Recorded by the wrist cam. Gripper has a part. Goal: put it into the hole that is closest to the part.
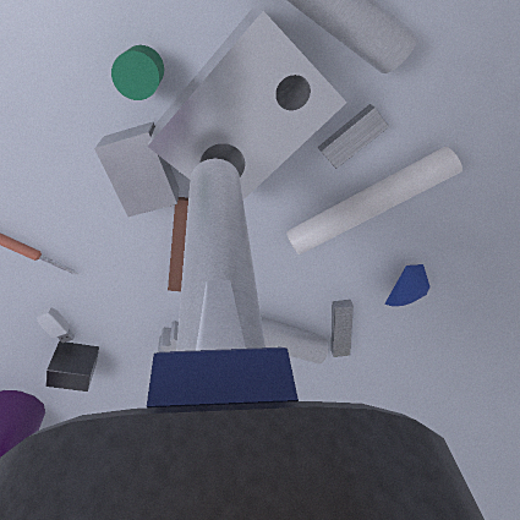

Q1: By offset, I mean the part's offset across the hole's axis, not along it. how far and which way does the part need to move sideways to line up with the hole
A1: 4.8 mm right
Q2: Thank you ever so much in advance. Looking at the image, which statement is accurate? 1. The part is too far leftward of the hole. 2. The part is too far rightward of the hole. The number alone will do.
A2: 1
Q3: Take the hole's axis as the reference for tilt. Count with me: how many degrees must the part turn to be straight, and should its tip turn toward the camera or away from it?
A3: 3 degrees, away from the camera.
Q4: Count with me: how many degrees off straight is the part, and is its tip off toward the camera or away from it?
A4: 3 degrees, toward the camera.
